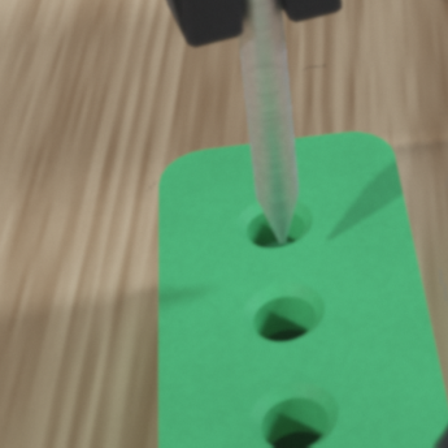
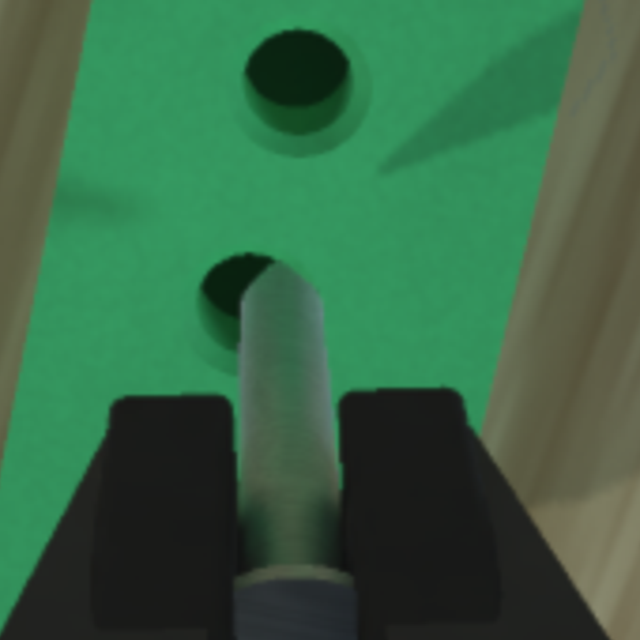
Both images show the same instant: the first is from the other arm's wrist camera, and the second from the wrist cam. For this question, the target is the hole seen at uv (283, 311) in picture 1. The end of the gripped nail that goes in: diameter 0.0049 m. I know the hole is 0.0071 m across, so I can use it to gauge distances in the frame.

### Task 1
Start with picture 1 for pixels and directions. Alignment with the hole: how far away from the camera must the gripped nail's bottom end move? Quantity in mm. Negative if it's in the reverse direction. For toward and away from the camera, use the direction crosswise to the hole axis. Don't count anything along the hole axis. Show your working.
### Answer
Picture 1: leading end at [282, 241], hole at [283, 311]
Picture 2: leading end at [279, 265], hole at [250, 311]
Let g be the gap along the axis, d the offset away from picture 1's camera, and s the offset to the right in picture 1
s ≈ 0.6 mm
In picture 1 it looks 8.0 mm out along the axis: 0.71 g + 0.71 d = 8.0
In picture 2 it looks -2.8 mm out along the axis: 0.4 g - 0.89 d + 0.2 s = -2.8
Solving: g = 5.5 mm, d = 5.8 mm
Answer: -5.8

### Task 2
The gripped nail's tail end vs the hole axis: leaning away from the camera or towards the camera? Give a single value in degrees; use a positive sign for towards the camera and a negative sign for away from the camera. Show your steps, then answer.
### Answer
If it were straight, the gripped nail would be seen about 48° from end-on
It's seen about 49° from end-on
Its tail end leans 49 - 48 = 1° away from the camera, so its leading end points towards the camera
Answer: -1
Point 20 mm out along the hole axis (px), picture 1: [270, 179]
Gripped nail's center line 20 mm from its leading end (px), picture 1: [268, 103]
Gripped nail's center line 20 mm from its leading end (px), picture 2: [285, 406]
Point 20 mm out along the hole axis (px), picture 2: [252, 459]
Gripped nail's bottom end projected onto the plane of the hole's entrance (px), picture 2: [277, 231]
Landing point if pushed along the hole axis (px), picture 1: [285, 276]
